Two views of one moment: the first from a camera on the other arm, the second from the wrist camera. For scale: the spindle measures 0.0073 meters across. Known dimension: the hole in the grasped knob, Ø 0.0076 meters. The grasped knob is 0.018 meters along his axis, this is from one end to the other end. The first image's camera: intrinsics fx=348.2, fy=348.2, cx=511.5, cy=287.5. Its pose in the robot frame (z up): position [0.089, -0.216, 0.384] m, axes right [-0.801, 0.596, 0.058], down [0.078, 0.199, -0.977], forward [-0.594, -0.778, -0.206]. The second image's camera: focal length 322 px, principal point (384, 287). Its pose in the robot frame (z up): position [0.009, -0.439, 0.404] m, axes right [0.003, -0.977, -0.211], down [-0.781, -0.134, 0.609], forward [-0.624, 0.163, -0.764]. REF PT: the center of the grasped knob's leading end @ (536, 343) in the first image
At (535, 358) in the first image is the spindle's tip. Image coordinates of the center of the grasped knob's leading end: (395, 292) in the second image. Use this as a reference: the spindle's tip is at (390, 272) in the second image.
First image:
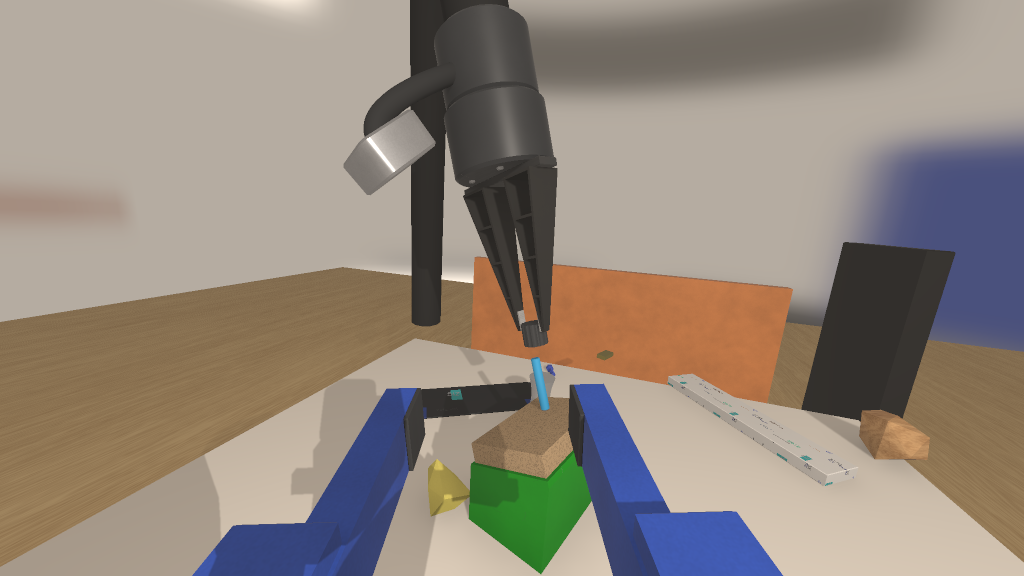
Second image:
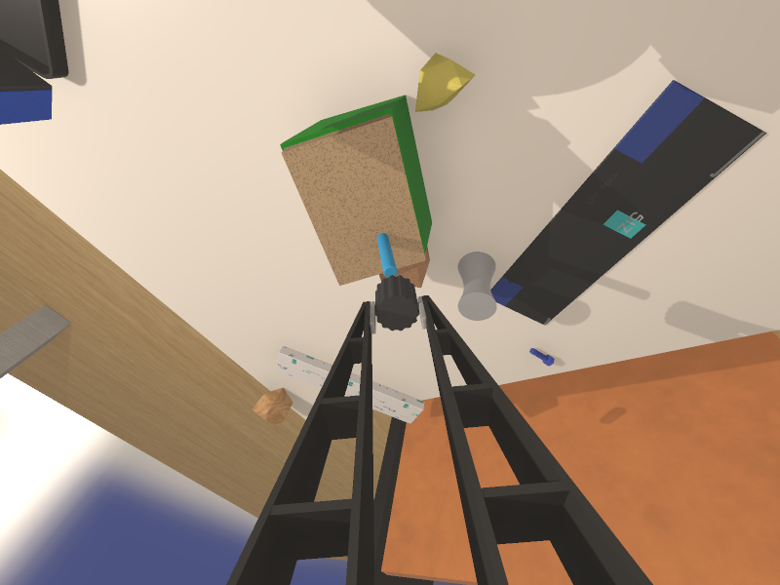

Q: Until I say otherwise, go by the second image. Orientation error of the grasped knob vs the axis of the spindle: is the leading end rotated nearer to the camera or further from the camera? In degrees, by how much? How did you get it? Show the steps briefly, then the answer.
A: If it were straight, the grasped knob would be seen about 35° from end-on
It's seen about 33° from end-on
Its tail end leans 35 - 33 = 2° nearer to the camera, so its leading end points further from the camera
So: 2 degrees further
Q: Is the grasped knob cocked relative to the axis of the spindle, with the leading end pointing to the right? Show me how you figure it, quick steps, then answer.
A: Leading end at (395, 292)
10 mm back along its center line: (396, 303)
If it were straight, that would be at (398, 304)
The difference has a component of 1.7 px to the left
At about 2.11 px/mm, that's 1.7 / 2.11 = 0.8 mm
Its tail end leans asin(0.8 / 10) = 5° that way, so its leading end points to the right
So: Yes
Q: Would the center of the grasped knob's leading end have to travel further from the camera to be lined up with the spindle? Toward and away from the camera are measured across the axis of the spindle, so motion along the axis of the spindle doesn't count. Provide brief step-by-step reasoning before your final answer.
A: The second image: leading end at (395, 292), spindle at (390, 272)
The first image: leading end at (536, 343), spindle at (535, 358)
Let g be the gap along the axis, d the offset away from the second image's camera, and s the offset to the right in the second image
s ≈ 0.3 mm
In the second image it looks 10.1 mm out along the axis: 0.52 g + 0.85 d = 10.1
In the first image it looks 11.2 mm out along the axis: 0.98 g + 0.16 d + 0.14 s = 11.2
Solving: g = 10.5 mm, d = 5.5 mm
So: No
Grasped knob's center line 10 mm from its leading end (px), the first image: (534, 332)
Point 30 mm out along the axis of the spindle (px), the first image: (527, 322)
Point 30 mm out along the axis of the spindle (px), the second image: (398, 307)
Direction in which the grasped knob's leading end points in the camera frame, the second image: [-0.01, -0.53, 0.85]
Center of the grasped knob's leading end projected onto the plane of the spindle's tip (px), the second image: (393, 281)
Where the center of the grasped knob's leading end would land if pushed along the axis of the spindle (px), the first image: (538, 356)
